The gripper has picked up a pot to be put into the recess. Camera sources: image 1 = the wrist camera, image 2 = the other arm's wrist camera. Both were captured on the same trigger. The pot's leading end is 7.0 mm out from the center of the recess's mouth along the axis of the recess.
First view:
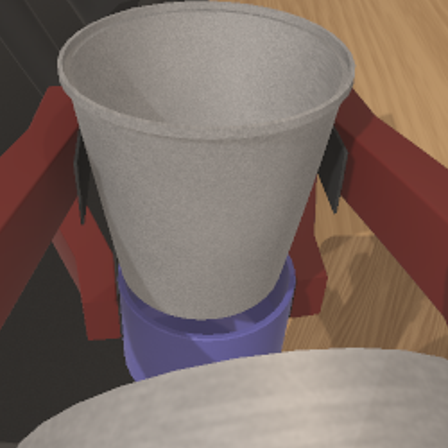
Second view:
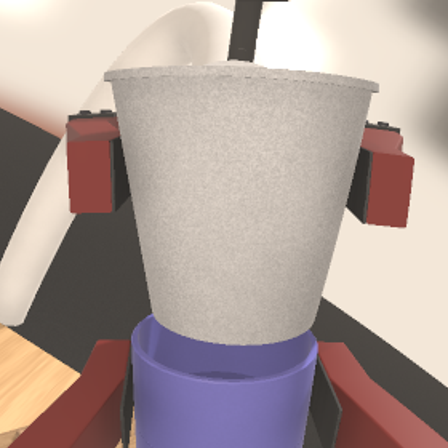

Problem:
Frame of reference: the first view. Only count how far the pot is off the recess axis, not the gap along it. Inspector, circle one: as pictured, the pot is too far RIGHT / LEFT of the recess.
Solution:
Left
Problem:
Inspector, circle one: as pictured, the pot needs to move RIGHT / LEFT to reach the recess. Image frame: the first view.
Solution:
Right
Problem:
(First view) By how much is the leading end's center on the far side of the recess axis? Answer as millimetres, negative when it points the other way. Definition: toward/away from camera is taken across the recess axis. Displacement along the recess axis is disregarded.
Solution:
-2
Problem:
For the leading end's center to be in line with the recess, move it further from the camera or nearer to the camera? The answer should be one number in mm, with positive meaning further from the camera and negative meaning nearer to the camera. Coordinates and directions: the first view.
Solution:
2
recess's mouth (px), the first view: [206, 270]
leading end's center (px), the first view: [201, 258]
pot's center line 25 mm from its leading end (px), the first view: [203, 186]
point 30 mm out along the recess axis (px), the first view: [210, 186]
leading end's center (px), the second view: [233, 308]
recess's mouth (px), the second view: [224, 335]
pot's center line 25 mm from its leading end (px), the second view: [237, 218]
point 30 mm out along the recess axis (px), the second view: [229, 227]
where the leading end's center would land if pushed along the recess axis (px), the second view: [232, 332]
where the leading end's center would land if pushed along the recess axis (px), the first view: [200, 276]
